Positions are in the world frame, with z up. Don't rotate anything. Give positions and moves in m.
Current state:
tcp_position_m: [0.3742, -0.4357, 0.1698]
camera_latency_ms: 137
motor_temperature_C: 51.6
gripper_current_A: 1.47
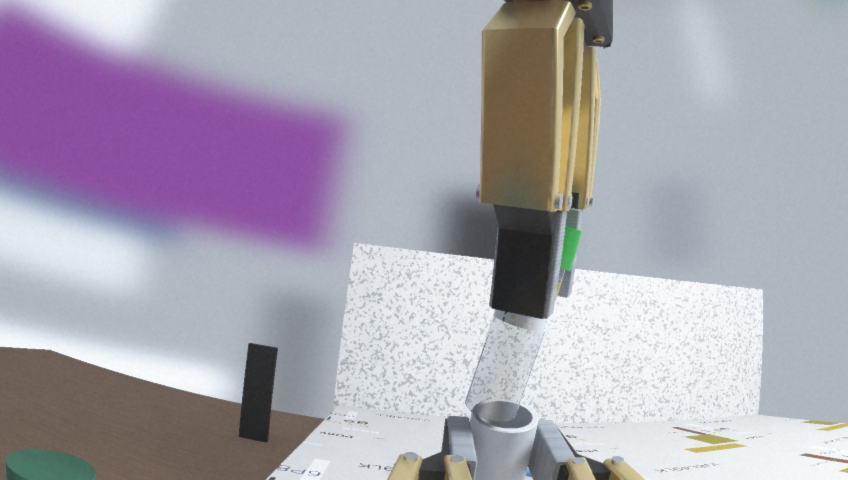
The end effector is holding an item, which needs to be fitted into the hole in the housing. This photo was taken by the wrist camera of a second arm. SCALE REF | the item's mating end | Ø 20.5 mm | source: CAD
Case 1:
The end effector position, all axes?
[0.3742, -0.4357, 0.1698]

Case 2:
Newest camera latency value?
137 ms
